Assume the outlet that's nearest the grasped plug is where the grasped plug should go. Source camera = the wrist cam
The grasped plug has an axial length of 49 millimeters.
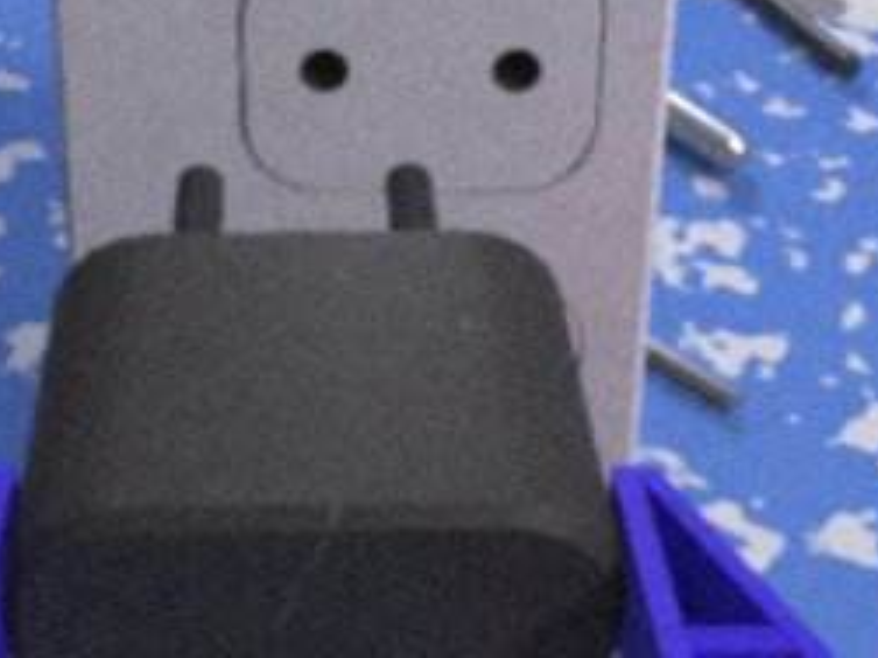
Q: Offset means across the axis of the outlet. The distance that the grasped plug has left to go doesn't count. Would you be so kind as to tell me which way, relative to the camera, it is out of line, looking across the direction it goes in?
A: Away from the camera
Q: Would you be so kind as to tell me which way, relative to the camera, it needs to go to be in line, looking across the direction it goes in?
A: Toward the camera
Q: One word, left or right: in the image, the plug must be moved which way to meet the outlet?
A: right
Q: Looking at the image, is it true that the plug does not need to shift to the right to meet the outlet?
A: No
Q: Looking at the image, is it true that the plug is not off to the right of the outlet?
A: Yes
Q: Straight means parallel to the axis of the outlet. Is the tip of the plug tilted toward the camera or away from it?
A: toward
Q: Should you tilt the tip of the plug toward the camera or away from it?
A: away
